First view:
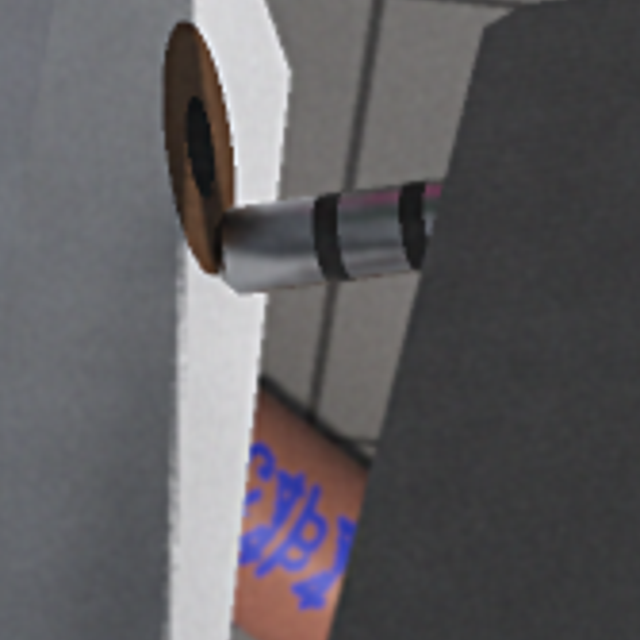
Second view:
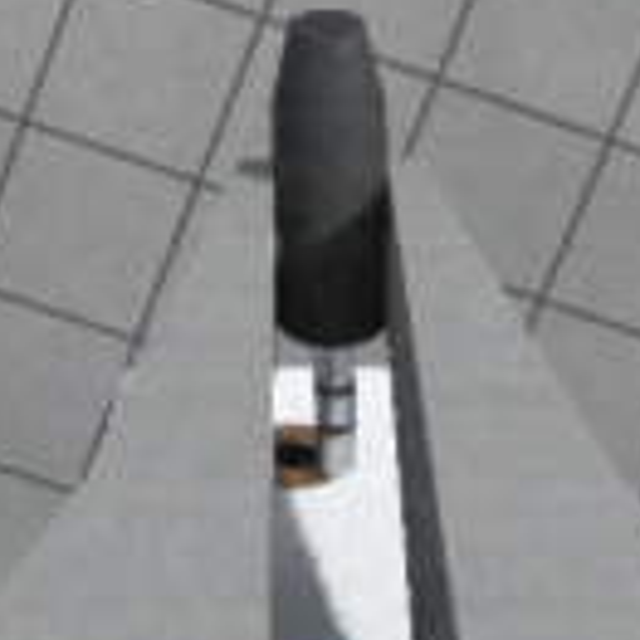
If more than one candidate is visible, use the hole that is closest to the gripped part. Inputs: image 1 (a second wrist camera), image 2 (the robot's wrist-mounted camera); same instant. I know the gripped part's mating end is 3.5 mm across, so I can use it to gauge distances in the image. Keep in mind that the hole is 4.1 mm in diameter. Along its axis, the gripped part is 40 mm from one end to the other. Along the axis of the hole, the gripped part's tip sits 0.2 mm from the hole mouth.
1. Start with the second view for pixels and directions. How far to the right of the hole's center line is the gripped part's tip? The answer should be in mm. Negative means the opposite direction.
3.7
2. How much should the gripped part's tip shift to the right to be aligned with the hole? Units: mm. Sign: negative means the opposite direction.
-3.7
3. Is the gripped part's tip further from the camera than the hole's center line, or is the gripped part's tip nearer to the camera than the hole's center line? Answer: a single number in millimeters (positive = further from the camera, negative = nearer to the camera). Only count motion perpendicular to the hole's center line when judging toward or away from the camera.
-2.3
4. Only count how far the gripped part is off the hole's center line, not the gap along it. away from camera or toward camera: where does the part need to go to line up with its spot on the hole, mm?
away from camera, 2.3 mm
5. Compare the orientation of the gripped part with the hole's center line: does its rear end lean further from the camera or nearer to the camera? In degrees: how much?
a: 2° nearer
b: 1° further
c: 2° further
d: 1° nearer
a
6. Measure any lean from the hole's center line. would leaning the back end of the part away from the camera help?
yes
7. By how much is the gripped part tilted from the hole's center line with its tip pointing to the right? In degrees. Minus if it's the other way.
1
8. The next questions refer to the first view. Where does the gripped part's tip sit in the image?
x=223, y=253
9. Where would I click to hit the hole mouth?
x=199, y=147
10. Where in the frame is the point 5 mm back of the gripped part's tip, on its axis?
x=344, y=236
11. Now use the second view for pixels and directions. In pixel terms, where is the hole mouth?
x=292, y=455
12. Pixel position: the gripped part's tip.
x=336, y=469
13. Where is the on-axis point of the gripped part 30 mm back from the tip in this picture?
x=329, y=138
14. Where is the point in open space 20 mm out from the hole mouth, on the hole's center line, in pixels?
x=292, y=237
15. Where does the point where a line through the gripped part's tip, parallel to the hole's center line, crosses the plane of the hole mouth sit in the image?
x=336, y=471
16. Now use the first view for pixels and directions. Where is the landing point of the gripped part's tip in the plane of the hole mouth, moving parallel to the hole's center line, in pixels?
x=218, y=253
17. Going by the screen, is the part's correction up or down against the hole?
The correction is up on the screen.
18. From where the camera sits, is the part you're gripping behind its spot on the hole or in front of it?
Behind
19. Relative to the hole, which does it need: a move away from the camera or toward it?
toward
